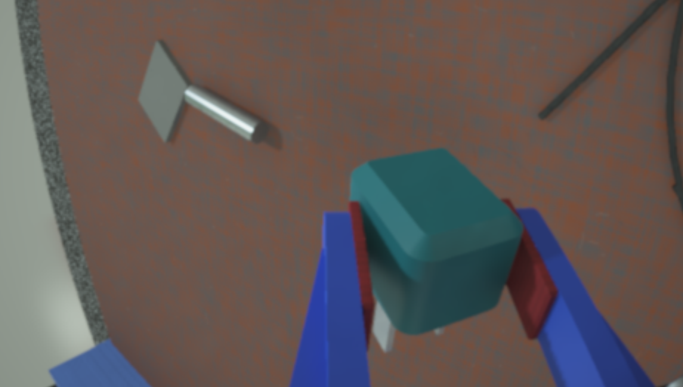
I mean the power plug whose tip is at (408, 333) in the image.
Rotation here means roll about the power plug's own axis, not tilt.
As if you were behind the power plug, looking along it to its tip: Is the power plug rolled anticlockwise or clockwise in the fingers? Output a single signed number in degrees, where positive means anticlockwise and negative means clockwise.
+18
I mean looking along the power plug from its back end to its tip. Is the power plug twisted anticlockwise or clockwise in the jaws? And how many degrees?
18 degrees anticlockwise
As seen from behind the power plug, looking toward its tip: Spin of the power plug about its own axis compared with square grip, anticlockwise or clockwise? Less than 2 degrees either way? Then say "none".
anticlockwise
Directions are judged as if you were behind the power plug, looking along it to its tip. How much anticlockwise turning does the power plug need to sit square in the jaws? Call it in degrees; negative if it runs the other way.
-18
